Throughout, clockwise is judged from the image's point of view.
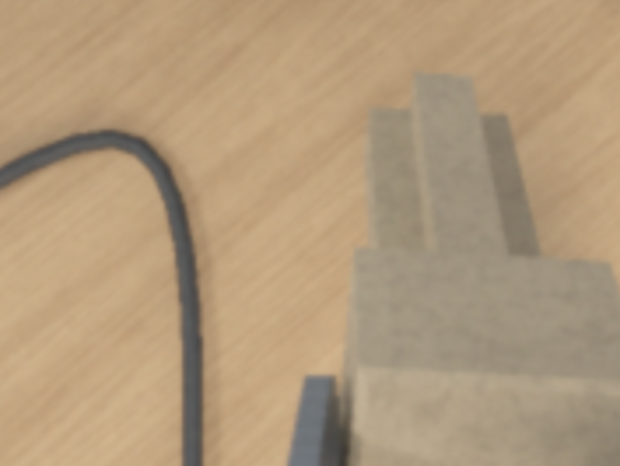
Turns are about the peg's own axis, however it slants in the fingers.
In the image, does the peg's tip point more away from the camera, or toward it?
Away
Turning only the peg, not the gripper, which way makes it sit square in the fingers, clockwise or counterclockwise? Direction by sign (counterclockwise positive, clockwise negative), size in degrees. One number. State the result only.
7.3
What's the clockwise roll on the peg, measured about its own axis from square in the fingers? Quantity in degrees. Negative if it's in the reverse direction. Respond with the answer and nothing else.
7.3
